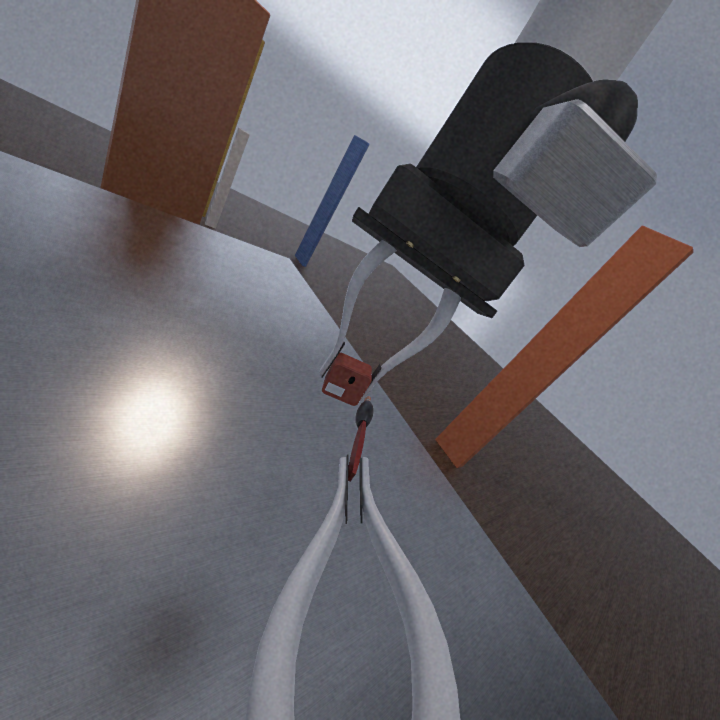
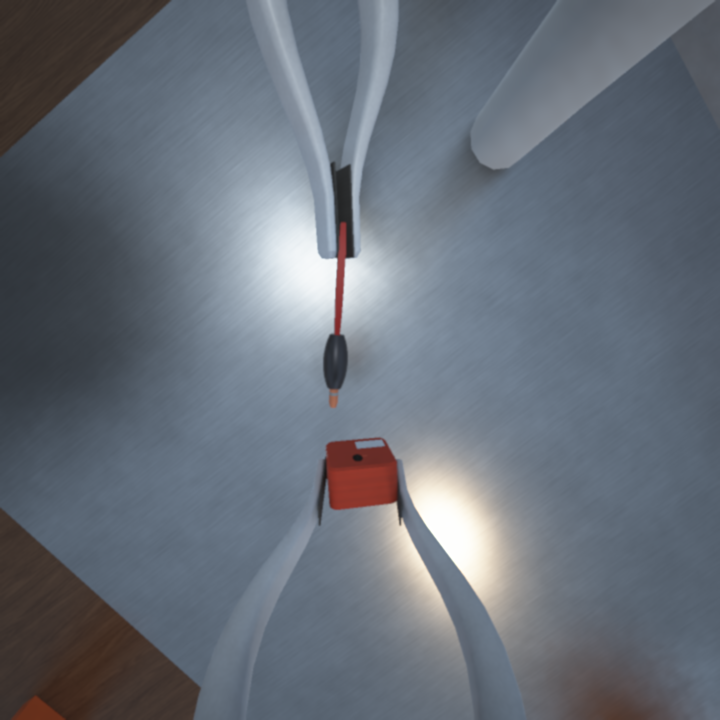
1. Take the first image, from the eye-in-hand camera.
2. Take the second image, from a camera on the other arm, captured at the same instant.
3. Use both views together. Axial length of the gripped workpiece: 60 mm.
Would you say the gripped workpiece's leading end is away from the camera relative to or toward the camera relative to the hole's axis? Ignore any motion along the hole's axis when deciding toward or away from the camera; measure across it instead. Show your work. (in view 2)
View 2: tip at [333, 406], hole at [357, 457]
View 1: tip at [367, 398], hole at [351, 380]
Let g be the gap along the axis, d the offset away from view 2's camera, and s the offset to the right in view 2
s ≈ -8.1 mm
In view 2 it looks 17.4 mm out along the axis: 0.9 g + 0.44 d + 0.02 s = 17.4
In view 1 it looks 9.1 mm out along the axis: 0.51 g + 0.78 d - 0.35 s = 9.1
Solving: g = 22.9 mm, d = -6.9 mm
Answer: toward
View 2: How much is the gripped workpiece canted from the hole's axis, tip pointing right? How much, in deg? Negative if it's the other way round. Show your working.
Tip at [333, 406]
50 mm back along its center line: [341, 257]
If it were straight, that would be at [325, 256]
The difference has a component of 15.3 px right
At about 3.1 px/mm, that's 15.3 / 3.1 = 4.9 mm
Its rear end leans asin(4.9 / 50) = 6° that way, so its tip points left
Answer: -6
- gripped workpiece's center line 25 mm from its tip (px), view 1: [362, 424]
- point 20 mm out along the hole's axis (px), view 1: [349, 397]
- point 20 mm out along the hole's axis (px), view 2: [355, 407]
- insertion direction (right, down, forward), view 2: [0.03, 0.99, 0.17]
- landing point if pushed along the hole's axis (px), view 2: [336, 468]
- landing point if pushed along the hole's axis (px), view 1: [368, 377]
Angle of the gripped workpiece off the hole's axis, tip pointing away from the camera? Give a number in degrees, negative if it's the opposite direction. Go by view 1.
+2
